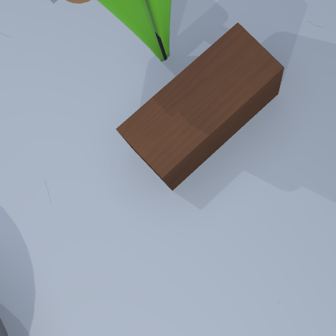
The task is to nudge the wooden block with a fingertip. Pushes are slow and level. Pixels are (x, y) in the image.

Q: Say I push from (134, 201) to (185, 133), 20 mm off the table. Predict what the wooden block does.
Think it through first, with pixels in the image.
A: In the image, it goes mostly up.
The center of mass is at (203, 110).
The push's line passes through the center of mass.
Pushing up, through the center of mass, slides it with almost no turn.
Answer: It slides along with almost no turn.
